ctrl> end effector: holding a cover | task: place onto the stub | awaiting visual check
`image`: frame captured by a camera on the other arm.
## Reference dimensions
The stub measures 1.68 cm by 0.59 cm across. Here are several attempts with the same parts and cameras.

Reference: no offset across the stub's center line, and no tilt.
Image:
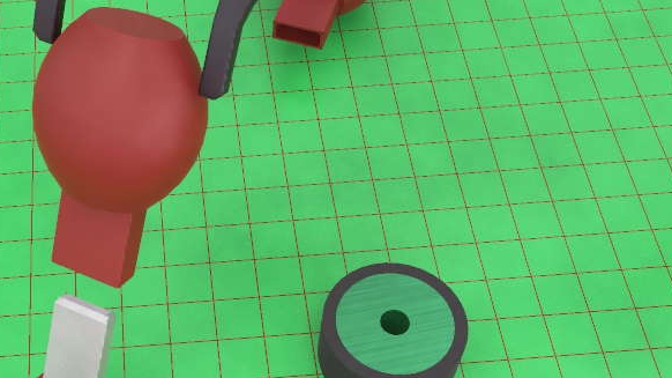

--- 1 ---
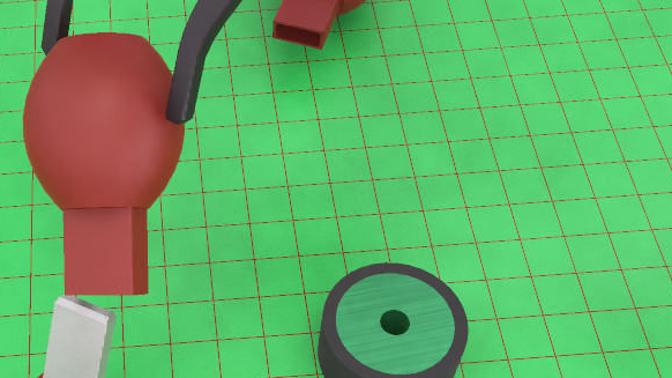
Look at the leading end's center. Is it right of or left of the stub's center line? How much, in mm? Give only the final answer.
Right, 5 mm
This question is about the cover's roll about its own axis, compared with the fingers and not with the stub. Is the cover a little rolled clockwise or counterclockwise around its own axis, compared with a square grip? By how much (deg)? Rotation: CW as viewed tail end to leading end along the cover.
Counterclockwise, 11 degrees
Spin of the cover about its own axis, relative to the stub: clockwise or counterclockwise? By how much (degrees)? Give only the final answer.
Clockwise, 2 degrees
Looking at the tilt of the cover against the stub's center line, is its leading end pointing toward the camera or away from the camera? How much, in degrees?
Toward, 29 degrees
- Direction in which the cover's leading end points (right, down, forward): [0.02, 1.00, 0.02]

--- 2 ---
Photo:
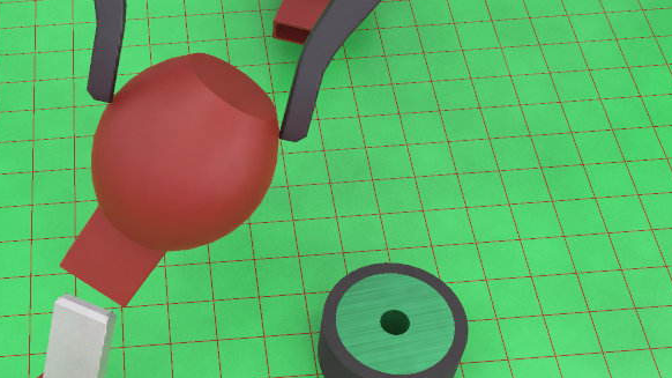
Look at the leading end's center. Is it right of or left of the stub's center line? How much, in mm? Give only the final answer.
Right, 2 mm
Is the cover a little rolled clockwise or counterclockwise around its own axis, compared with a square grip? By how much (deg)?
Clockwise, 8 degrees
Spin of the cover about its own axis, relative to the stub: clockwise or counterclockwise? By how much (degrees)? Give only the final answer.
Counterclockwise, 14 degrees
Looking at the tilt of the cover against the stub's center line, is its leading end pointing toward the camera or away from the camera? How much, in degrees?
Away, 8 degrees
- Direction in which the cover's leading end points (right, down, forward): [-0.52, 0.66, 0.53]

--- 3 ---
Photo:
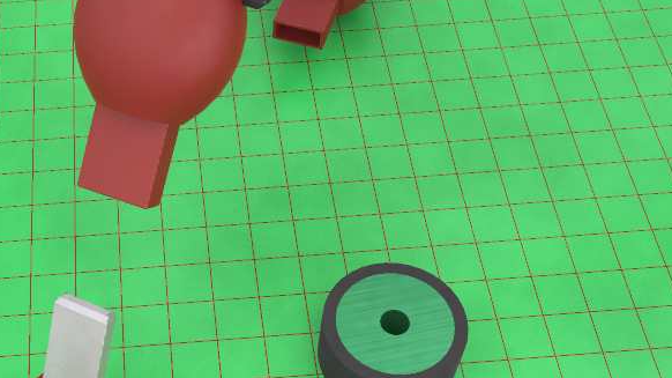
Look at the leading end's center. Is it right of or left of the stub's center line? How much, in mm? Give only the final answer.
Right, 3 mm
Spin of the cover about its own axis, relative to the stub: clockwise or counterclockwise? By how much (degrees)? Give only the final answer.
Counterclockwise, 1 degree
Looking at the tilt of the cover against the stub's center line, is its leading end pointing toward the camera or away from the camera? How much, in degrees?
Toward, 13 degrees
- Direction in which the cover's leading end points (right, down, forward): [-0.25, 0.93, 0.27]
